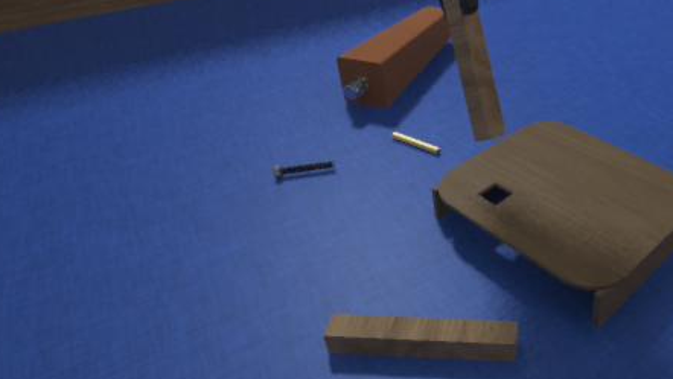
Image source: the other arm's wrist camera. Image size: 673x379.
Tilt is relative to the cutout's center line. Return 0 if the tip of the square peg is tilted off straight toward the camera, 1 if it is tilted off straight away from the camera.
0
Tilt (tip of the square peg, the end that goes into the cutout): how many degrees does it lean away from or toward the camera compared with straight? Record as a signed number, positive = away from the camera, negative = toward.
-31°
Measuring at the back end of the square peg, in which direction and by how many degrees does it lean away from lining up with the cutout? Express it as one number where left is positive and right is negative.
+9°
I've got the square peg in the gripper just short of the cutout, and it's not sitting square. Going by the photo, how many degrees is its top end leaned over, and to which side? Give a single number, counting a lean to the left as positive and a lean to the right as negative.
9°
